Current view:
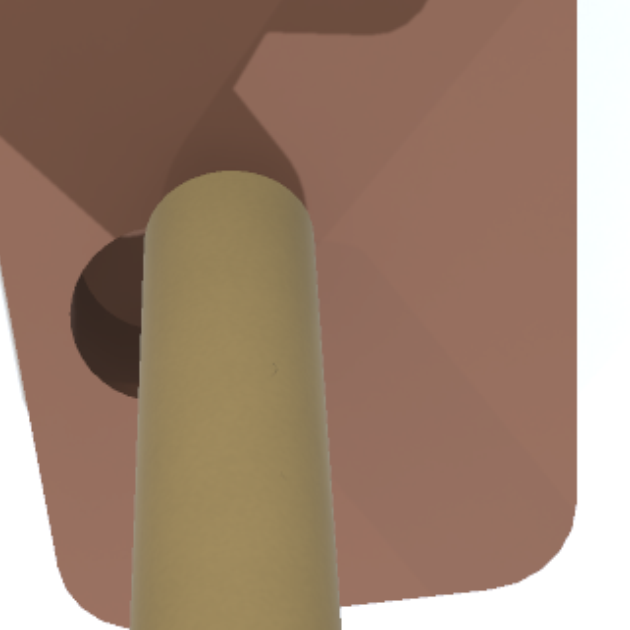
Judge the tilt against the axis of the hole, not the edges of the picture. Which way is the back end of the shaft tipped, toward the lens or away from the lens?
Away from the lens

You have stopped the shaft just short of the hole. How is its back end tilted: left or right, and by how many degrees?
Left, 2°

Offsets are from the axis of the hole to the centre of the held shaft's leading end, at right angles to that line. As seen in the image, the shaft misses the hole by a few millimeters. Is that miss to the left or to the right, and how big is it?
To the right, 8.8 mm

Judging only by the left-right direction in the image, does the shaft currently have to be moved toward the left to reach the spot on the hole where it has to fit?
Yes

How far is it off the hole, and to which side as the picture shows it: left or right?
8.8 mm to the right

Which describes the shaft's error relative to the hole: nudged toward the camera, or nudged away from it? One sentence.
It's nudged toward the camera.

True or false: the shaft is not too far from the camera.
True

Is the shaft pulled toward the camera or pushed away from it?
pulled
